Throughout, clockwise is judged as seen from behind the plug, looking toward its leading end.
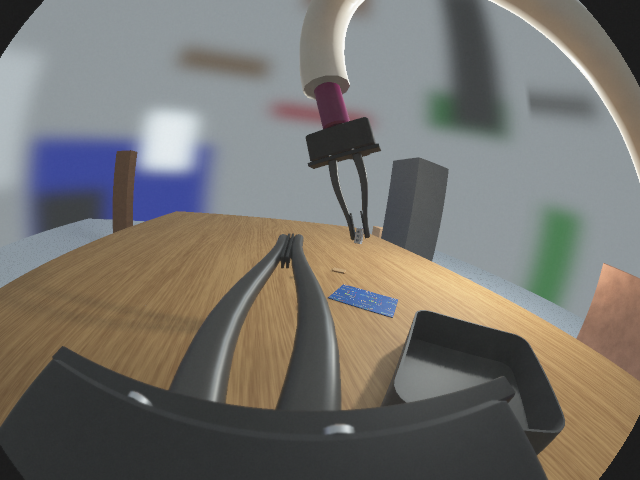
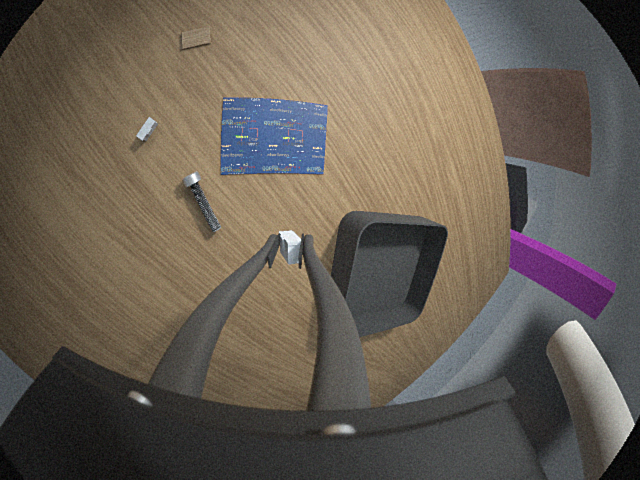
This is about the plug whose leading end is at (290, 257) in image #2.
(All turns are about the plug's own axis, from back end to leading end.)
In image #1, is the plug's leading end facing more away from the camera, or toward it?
toward

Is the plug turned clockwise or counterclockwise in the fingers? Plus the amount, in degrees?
counterclockwise, 20.9°
